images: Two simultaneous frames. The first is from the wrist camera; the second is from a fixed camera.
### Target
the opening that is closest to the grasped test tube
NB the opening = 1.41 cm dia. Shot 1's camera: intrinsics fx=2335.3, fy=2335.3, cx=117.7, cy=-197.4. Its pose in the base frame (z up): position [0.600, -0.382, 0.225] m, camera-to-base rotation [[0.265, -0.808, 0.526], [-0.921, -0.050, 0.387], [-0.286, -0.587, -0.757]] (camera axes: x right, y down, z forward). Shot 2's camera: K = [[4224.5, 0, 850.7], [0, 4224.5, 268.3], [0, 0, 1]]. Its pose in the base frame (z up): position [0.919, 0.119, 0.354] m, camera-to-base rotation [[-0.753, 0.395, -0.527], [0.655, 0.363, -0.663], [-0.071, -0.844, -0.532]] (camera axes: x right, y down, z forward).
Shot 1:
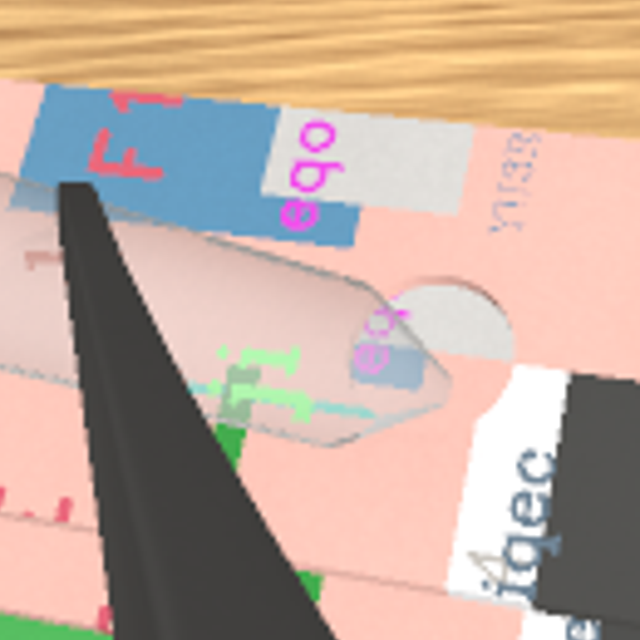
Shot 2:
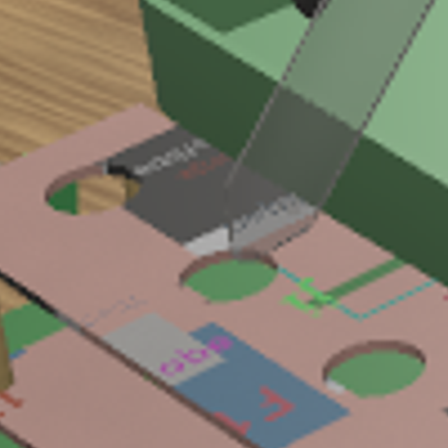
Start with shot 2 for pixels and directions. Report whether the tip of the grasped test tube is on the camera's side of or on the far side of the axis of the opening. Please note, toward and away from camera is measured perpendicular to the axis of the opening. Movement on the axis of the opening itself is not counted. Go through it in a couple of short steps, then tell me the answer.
Shot 2: tip at [241, 256], opening at [228, 275]
Shot 1: tip at [436, 388], opening at [430, 352]
Let g be the gap along the axis, d the offset away from shot 2's camera, and s the offset to the right in shot 2
s ≈ 2.3 mm
In shot 2 it looks 2.4 mm out along the axis: 0.86 g + 0.52 d = 2.4
In shot 1 it looks -2.8 mm out along the axis: 0.43 g - 0.8 d - 0.41 s = -2.8
Solving: g = 1.0 mm, d = 2.9 mm
Final answer: Far side
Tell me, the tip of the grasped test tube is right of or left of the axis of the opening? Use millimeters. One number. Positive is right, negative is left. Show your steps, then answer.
Tip at [241, 256], opening at [228, 275]
Gap along the axis ≈ 1.0 mm
Pushed straight in, it lands at [242, 262]
Its miss has a component of 16.7 px right
Scale that way ≈ 7.16 px/mm
Offset = 16.7 / 7.16 = 2.3 mm
Final answer: 2.3
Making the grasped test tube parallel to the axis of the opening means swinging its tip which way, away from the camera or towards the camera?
Towards
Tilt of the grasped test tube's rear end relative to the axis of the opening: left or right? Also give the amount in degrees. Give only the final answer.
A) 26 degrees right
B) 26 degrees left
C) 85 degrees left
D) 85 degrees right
A
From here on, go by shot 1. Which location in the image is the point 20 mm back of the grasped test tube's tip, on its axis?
[263, 342]
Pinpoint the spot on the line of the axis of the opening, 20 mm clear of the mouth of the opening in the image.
[382, 246]
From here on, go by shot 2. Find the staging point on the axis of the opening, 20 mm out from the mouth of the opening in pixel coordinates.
[206, 153]
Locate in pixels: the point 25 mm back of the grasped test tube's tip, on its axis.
[303, 140]
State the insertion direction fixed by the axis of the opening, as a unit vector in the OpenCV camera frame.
[0.07, 0.84, 0.53]
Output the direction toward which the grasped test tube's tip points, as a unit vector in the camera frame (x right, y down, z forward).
[-0.43, 0.64, 0.64]
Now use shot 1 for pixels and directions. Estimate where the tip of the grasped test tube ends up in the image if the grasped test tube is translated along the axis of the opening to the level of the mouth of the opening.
[438, 393]
